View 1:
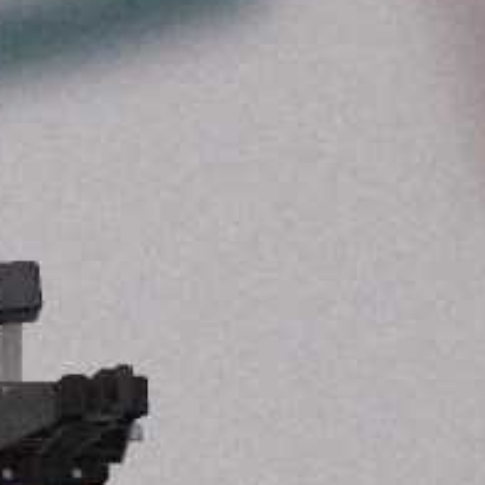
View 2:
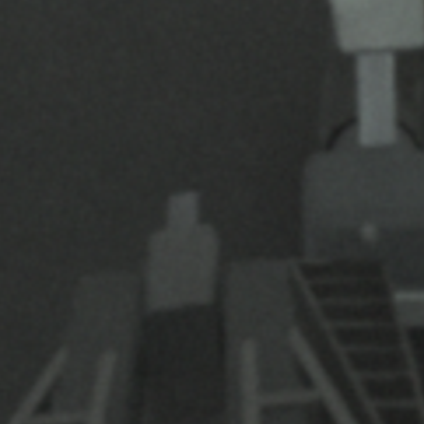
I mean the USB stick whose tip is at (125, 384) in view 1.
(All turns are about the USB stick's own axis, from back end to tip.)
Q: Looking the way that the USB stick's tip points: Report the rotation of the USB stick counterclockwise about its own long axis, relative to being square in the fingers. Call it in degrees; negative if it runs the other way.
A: 4.9
